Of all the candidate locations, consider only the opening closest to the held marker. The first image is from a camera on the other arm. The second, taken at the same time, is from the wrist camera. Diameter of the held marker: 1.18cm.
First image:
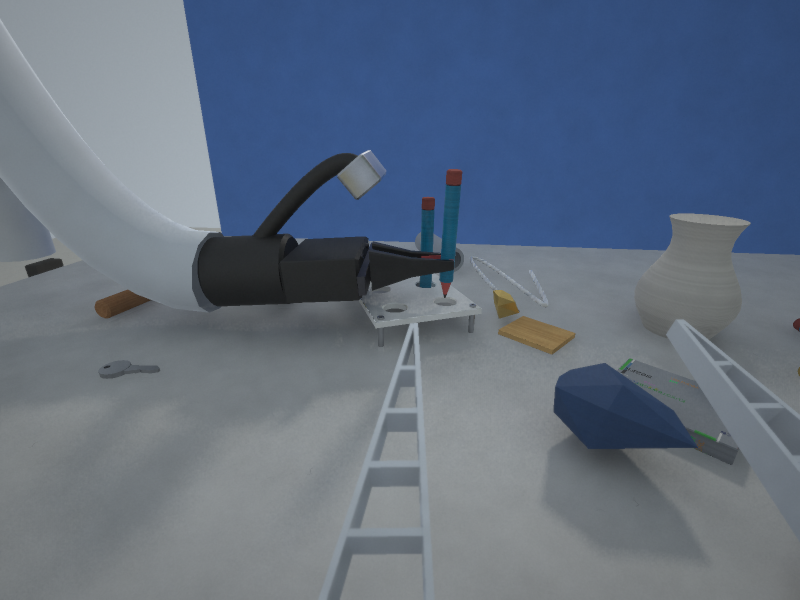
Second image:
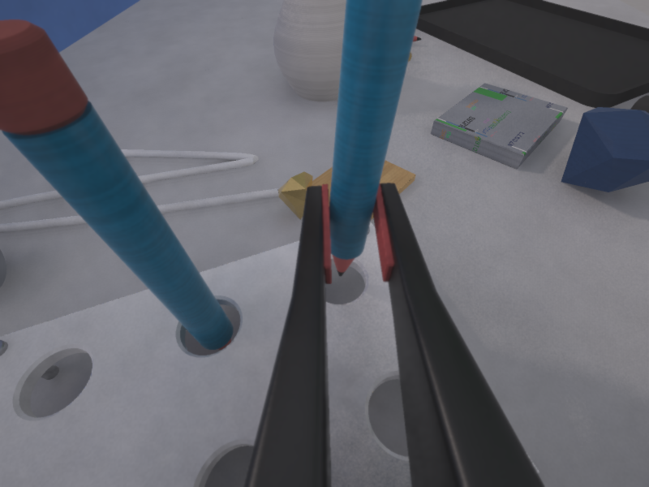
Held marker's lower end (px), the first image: (444, 297)
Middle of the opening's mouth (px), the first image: (445, 301)
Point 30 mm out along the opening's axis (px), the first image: (447, 268)
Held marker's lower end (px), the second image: (340, 274)
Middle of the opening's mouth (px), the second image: (338, 278)
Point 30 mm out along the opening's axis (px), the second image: (338, 221)
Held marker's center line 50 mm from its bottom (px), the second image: (360, 149)
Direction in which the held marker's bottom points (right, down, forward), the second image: [-0.05, 0.64, 0.77]
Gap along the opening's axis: 3 mm
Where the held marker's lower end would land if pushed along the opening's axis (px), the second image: (340, 280)
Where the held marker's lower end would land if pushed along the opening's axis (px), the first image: (444, 301)
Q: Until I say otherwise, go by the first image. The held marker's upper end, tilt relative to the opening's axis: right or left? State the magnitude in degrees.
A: Right, 1°
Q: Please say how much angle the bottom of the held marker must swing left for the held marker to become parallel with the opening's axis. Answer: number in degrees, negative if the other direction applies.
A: -1
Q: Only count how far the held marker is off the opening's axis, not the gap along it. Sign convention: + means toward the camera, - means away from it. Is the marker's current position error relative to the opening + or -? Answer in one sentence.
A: The error is +.
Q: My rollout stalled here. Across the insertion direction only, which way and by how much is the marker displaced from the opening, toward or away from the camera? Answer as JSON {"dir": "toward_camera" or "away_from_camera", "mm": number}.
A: {"dir": "toward_camera", "mm": 1}
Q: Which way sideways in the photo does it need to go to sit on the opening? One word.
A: right
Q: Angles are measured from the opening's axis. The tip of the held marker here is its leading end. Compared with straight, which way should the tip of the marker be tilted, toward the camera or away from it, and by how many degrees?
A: Toward the camera, 5°
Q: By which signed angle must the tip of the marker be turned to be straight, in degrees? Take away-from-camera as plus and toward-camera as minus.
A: -5°
